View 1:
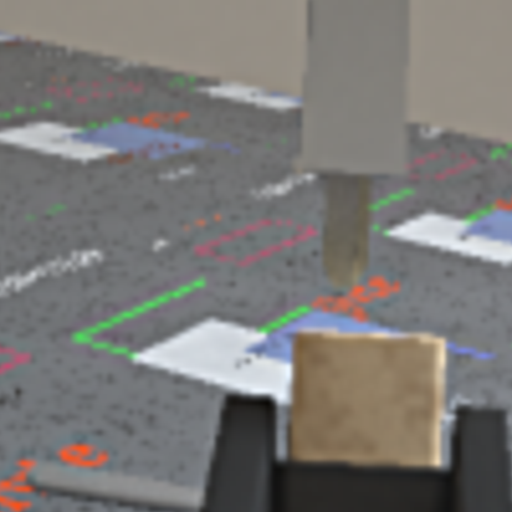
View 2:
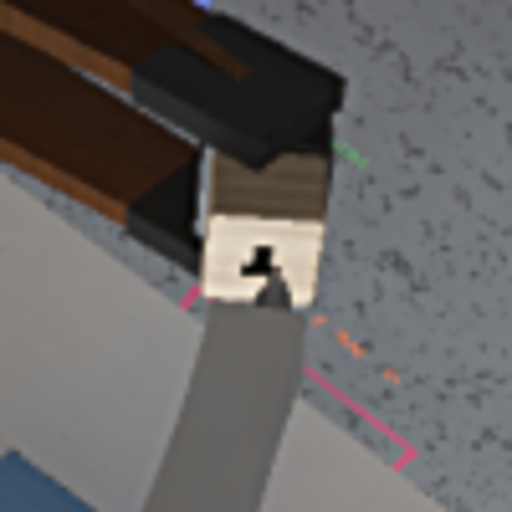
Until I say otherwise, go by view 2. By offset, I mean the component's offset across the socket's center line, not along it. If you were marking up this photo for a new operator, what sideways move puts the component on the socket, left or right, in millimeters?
Left, 2 mm
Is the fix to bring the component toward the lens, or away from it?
Away from the lens, 3 mm.
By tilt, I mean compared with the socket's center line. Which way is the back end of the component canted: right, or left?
It's canted left.
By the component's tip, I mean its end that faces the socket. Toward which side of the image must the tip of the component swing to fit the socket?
Left
